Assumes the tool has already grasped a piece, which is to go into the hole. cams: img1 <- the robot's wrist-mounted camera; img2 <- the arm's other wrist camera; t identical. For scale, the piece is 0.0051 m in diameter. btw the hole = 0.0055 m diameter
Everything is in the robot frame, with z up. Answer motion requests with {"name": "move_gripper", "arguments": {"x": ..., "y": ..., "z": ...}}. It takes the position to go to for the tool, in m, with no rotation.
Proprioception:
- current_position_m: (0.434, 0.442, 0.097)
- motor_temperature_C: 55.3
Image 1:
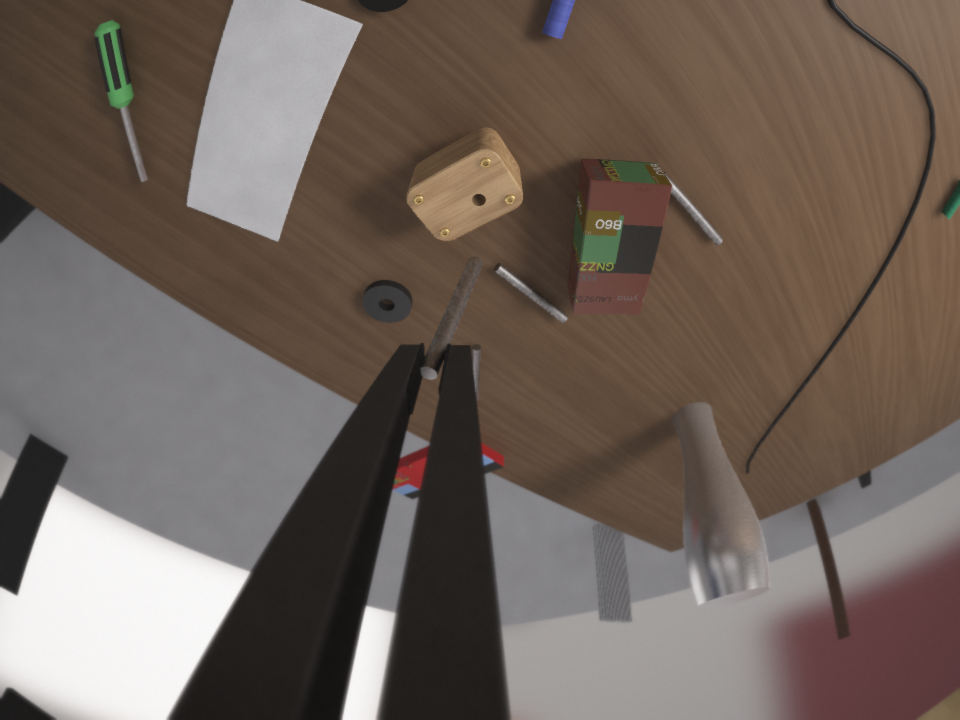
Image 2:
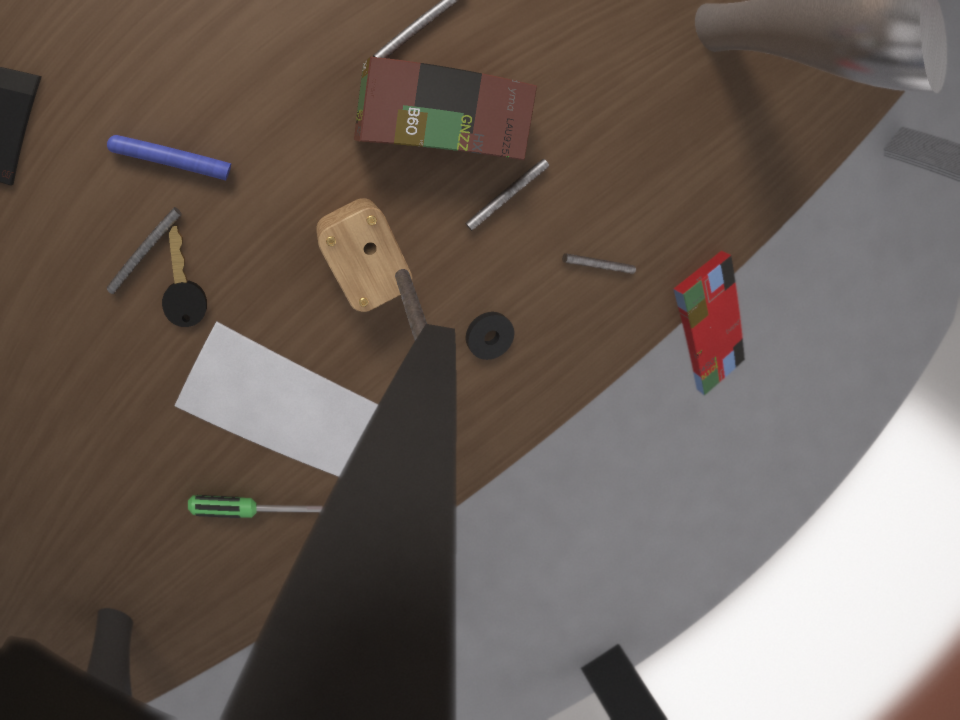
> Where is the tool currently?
(0.434, 0.442, 0.097)
